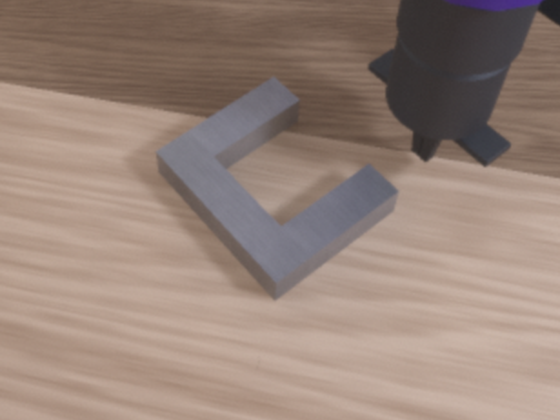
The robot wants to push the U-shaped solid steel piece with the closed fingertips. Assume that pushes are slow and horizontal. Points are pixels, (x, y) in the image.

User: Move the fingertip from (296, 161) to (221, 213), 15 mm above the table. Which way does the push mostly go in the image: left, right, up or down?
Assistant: left

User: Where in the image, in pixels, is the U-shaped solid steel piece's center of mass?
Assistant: (263, 188)

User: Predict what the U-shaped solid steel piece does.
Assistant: It slides along with almost no turn.
